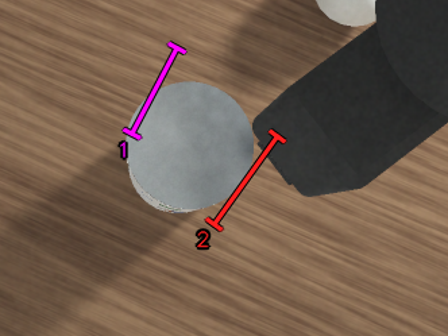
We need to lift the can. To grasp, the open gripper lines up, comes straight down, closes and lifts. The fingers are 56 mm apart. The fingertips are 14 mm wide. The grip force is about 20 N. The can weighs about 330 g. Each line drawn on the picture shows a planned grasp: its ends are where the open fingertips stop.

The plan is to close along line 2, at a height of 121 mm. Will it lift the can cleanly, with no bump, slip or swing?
No
